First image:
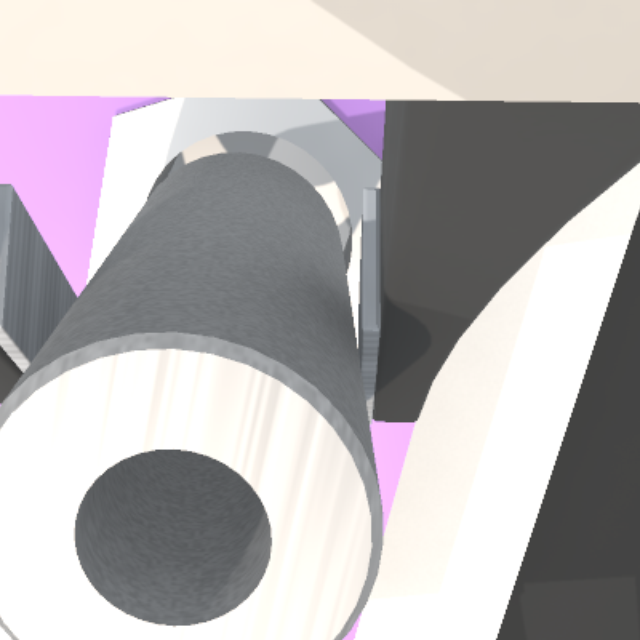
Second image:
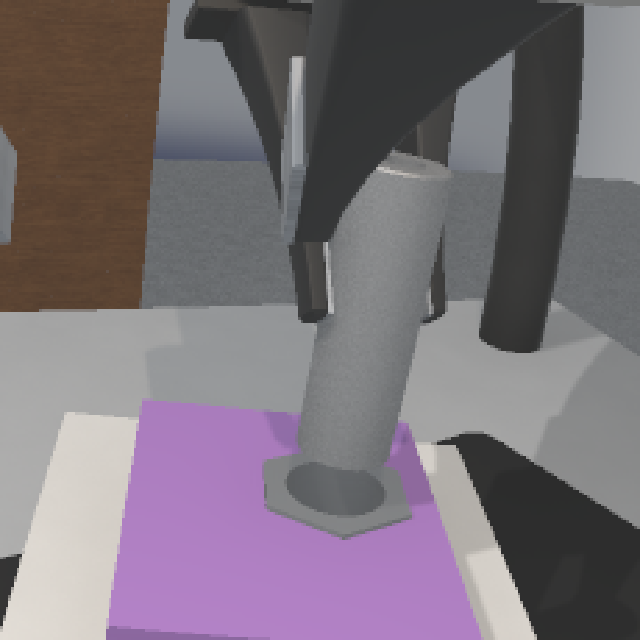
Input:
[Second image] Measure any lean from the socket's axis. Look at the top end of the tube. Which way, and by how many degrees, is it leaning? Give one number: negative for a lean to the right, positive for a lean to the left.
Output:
-2°
